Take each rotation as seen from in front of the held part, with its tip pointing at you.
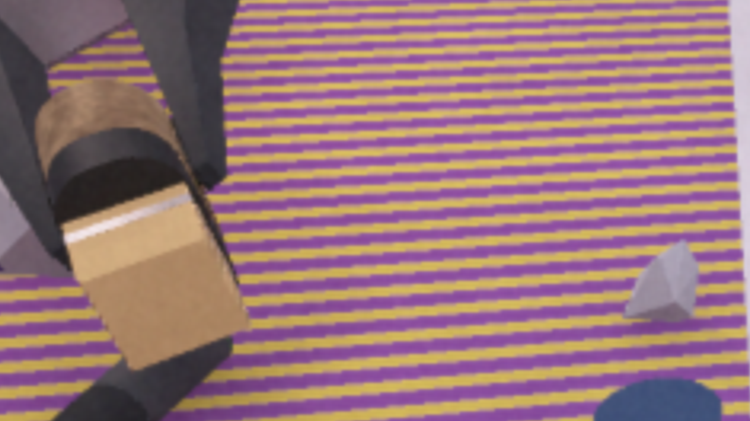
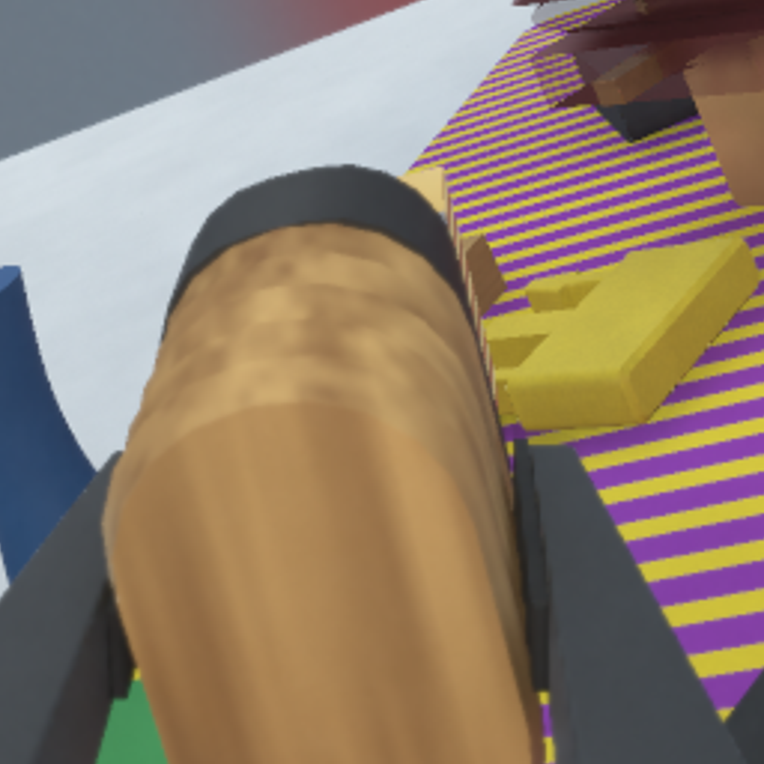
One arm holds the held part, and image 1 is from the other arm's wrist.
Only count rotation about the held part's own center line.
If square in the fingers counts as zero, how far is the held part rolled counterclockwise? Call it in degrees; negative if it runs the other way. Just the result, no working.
-13
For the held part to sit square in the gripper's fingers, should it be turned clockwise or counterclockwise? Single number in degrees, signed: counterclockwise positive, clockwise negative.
13
